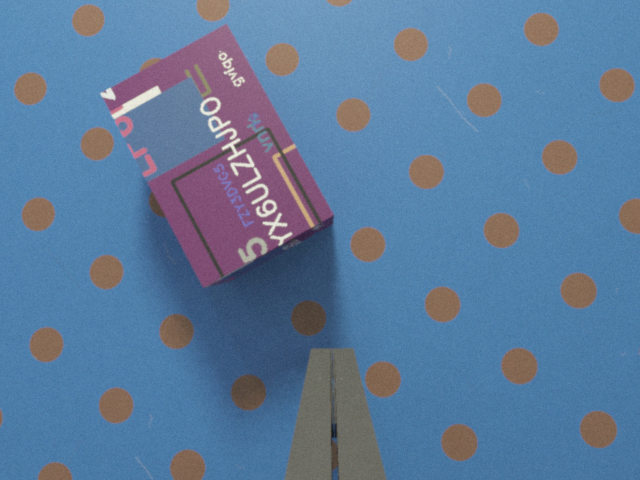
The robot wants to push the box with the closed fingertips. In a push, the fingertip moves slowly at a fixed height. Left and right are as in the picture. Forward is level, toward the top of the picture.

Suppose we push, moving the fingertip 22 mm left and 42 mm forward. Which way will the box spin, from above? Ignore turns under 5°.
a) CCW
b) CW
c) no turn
c

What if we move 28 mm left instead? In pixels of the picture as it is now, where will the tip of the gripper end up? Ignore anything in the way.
(251, 353)

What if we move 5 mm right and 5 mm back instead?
(347, 369)
